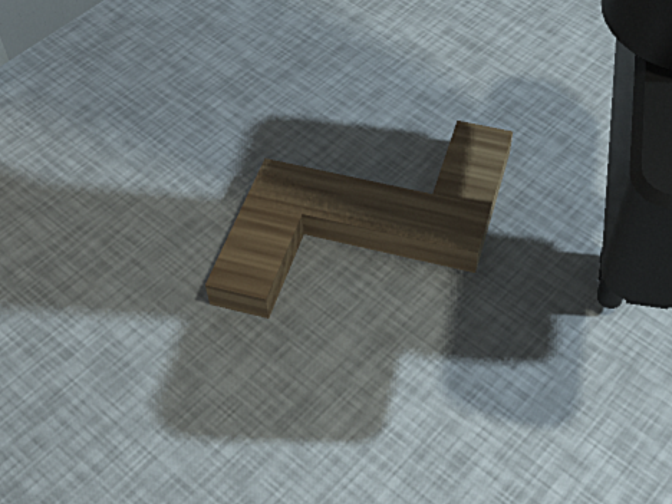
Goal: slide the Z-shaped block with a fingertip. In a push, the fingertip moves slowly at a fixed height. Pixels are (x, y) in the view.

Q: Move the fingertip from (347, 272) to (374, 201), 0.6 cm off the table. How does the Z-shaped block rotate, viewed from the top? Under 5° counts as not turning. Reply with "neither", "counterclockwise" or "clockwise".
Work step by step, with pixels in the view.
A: In the view, it goes mostly up.
The center of mass is at (367, 214).
The push's line passes through the center of mass.
Pushing up, through the center of mass, slides it with almost no turn.
Answer: neither
